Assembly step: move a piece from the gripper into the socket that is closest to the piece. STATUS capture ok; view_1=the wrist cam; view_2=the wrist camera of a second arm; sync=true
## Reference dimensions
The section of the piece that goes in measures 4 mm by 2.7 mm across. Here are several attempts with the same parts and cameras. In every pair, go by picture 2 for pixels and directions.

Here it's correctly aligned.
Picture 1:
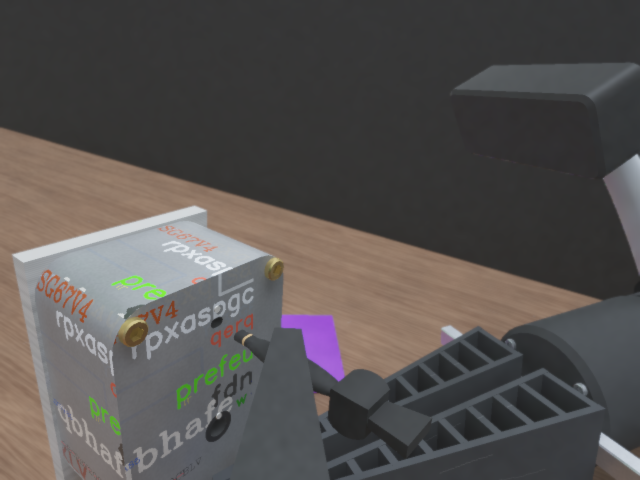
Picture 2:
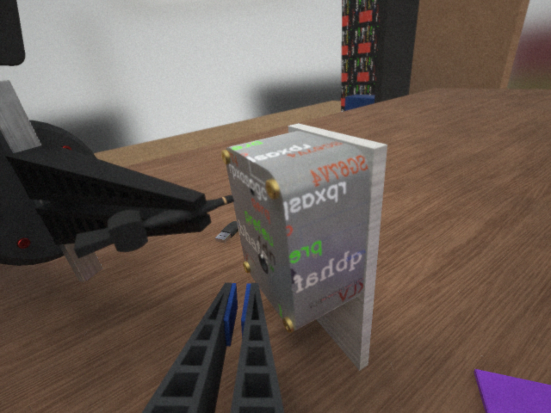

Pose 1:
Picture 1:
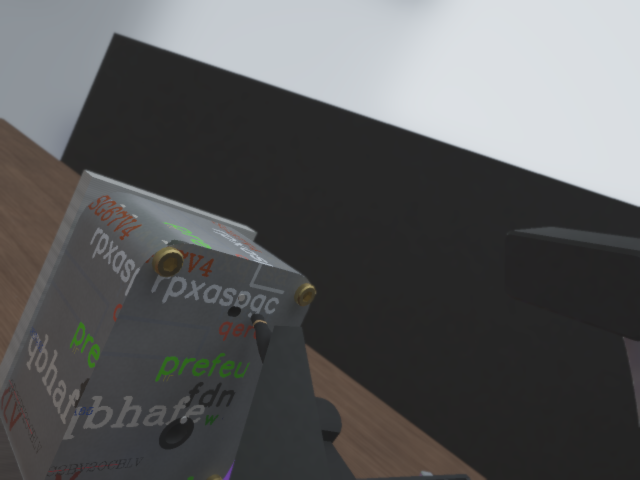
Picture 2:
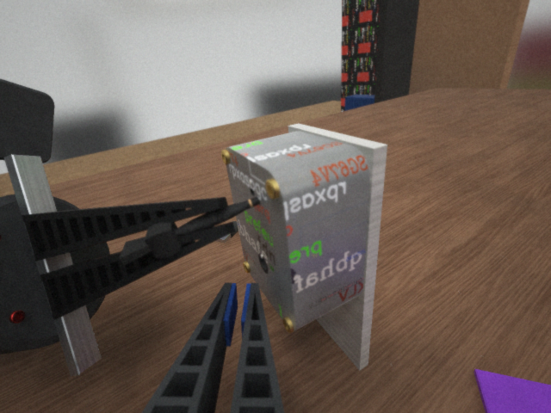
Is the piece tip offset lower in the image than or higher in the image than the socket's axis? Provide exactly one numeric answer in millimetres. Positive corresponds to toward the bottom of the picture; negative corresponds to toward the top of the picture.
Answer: 3.9
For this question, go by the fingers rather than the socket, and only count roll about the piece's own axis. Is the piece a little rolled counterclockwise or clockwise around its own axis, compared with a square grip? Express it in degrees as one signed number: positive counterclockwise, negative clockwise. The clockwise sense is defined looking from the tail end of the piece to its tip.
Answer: -28
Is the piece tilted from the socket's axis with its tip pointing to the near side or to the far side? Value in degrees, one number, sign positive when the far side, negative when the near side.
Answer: -18
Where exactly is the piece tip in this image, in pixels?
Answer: (259, 200)
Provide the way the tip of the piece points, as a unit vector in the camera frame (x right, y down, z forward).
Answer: [0.93, -0.37, 0.07]

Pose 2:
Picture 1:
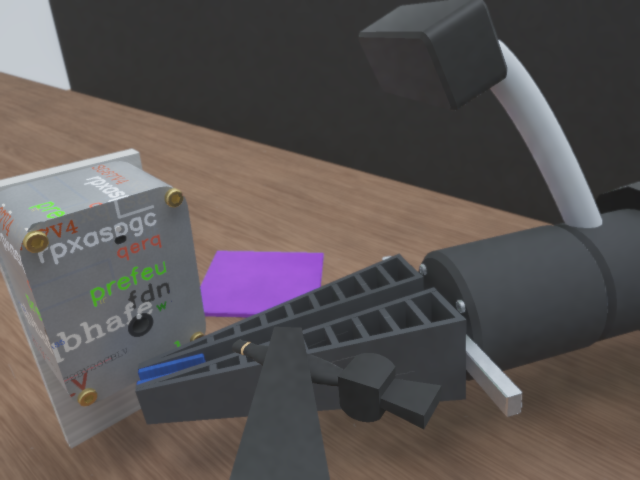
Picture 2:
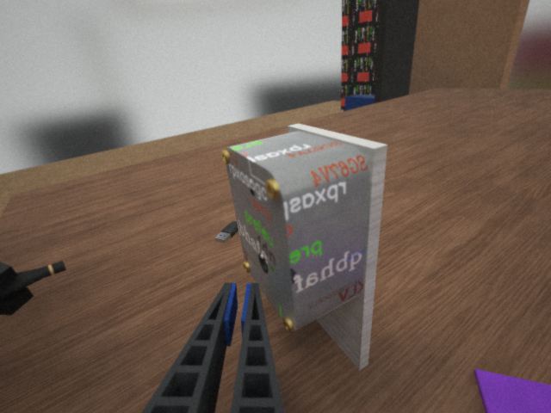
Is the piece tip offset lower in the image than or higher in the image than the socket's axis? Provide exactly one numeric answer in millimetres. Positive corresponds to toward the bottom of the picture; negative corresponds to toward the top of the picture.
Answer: 4.8
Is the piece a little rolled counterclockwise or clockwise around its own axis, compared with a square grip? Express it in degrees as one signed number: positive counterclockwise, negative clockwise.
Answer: 3
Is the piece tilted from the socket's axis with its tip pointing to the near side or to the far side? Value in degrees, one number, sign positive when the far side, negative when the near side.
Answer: 17
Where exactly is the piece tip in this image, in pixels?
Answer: (64, 265)
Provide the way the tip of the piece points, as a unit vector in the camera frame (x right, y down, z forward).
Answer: [0.72, -0.28, 0.63]

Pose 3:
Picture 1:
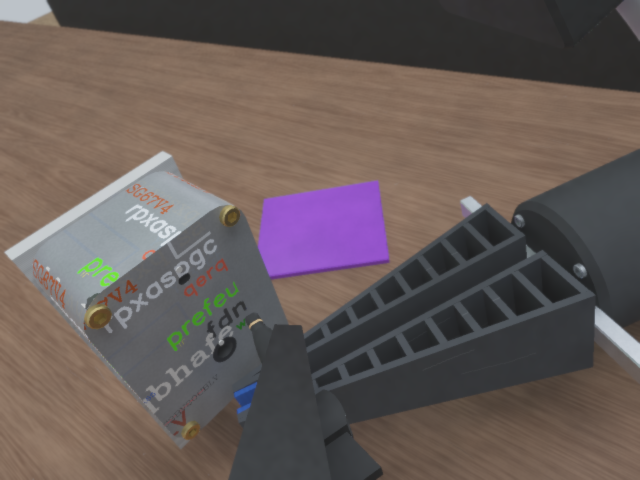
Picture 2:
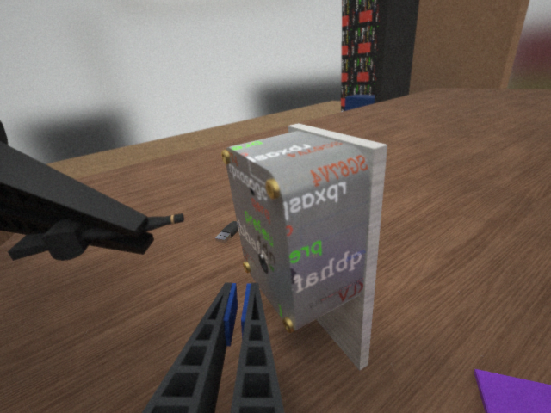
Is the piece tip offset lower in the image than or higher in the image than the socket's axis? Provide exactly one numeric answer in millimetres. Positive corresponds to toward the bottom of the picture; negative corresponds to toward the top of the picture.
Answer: 1.5
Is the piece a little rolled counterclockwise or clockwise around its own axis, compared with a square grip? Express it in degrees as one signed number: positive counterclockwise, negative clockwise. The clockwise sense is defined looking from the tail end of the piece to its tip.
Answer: 24
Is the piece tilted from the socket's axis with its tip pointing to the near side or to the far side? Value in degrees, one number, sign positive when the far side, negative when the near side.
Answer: -15
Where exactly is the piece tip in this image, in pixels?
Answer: (183, 217)
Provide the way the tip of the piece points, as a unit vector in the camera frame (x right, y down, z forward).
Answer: [0.97, -0.18, 0.14]

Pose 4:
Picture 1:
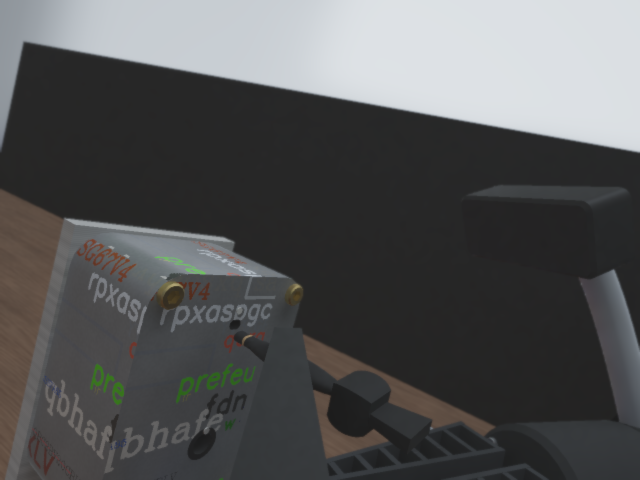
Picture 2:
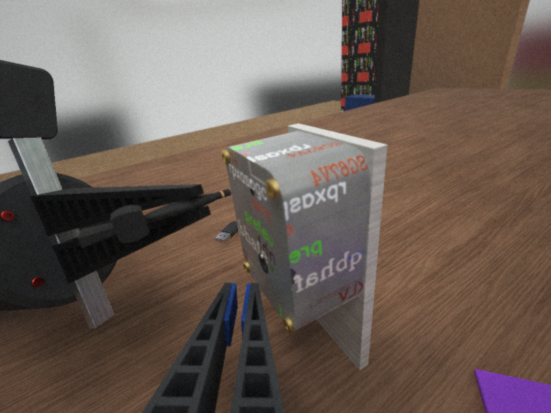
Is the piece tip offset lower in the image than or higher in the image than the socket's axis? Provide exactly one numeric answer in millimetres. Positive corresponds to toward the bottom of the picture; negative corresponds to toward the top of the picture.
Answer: -2.9
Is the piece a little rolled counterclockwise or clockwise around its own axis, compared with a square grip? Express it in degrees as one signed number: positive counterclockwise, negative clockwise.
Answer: -11
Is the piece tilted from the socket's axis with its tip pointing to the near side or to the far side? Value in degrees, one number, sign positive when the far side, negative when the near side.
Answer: 2
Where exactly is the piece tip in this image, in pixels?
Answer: (229, 192)
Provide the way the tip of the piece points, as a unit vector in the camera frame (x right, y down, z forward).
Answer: [0.85, -0.31, 0.42]
